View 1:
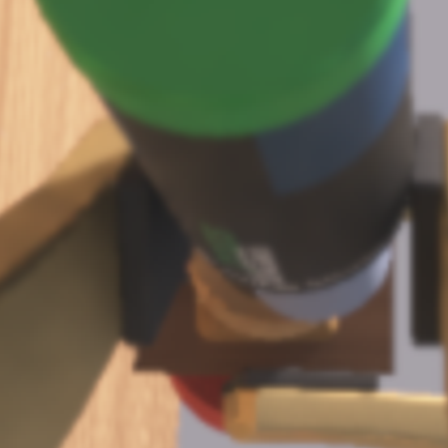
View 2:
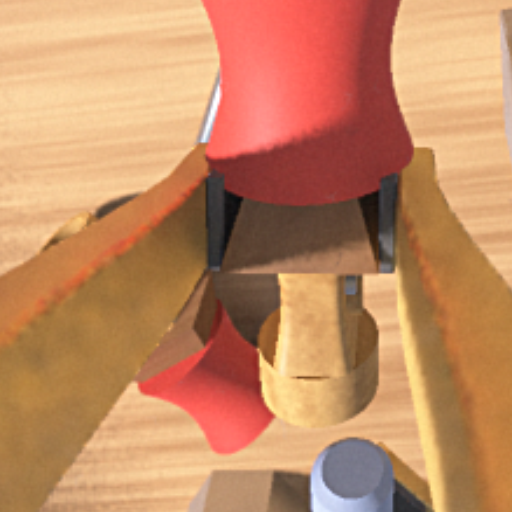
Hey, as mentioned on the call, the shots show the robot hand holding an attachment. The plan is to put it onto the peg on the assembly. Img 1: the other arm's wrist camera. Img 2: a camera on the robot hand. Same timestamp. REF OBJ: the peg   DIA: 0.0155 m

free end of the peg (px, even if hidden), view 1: (318, 250)
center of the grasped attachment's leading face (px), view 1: (278, 233)
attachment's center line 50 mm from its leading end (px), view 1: (266, 307)
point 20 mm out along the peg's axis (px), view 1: (329, 288)
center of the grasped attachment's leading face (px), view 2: (320, 381)
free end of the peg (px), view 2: (352, 468)
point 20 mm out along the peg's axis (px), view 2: (350, 399)
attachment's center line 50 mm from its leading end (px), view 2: (310, 138)
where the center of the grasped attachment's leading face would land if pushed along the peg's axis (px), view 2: (323, 438)
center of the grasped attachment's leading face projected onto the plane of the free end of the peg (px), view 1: (263, 196)

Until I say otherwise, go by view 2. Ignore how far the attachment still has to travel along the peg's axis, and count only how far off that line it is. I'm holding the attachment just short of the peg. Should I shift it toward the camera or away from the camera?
I should shift it toward the camera.

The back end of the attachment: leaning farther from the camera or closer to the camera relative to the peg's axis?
farther

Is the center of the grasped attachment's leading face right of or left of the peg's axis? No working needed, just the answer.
left

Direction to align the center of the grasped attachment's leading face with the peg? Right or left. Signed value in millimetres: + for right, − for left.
5.2

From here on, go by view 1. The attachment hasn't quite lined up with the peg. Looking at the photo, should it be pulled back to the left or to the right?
It should be pulled back to the right.

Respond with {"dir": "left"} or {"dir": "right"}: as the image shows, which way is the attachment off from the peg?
{"dir": "left"}
